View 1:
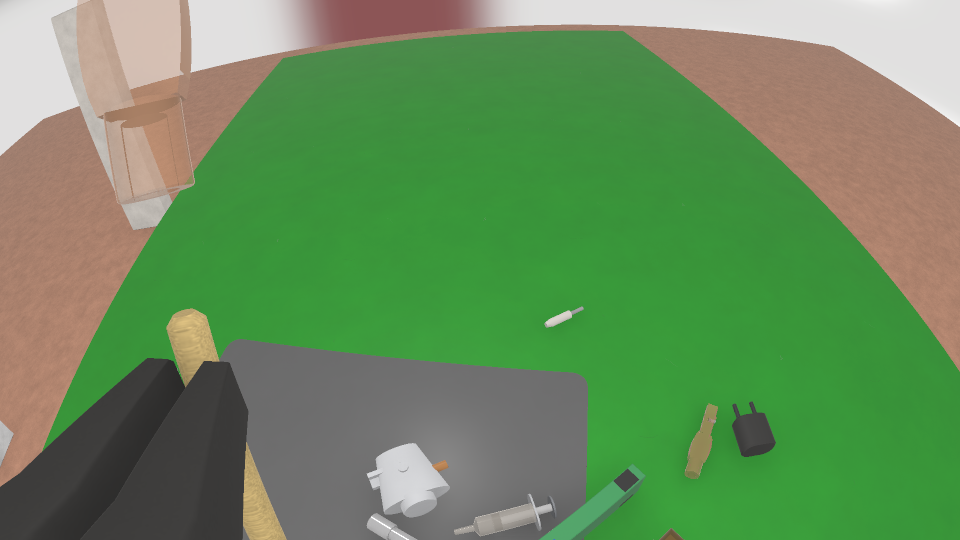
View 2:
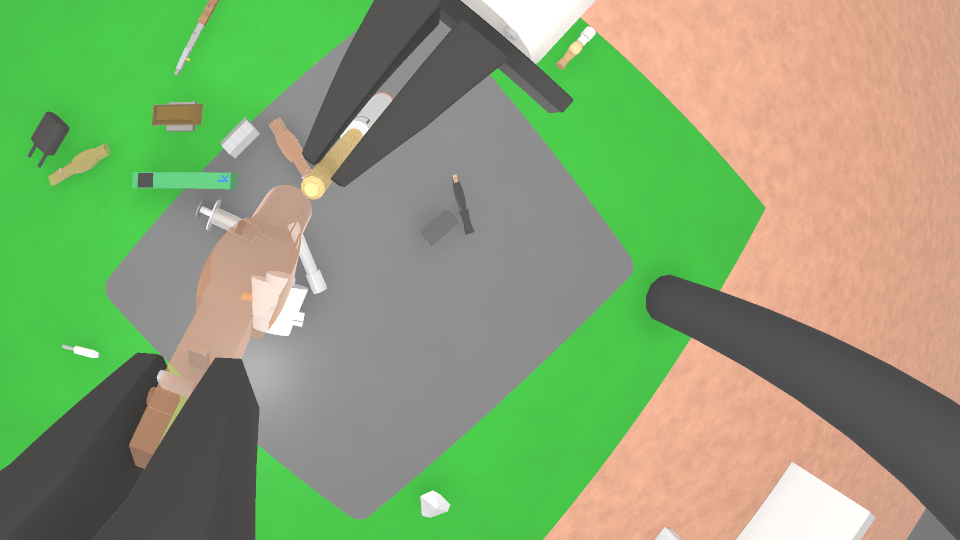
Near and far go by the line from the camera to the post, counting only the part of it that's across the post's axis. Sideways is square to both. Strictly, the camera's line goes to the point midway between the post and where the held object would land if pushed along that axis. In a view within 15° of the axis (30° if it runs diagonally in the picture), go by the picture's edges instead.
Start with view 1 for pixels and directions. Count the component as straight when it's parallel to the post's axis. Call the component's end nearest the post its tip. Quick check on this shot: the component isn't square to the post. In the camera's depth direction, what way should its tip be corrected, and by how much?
Away from the camera, 7°

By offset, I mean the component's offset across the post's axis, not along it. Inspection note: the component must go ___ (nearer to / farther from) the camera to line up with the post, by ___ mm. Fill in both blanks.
Farther from, 3.3 mm

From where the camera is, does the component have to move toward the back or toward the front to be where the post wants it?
back
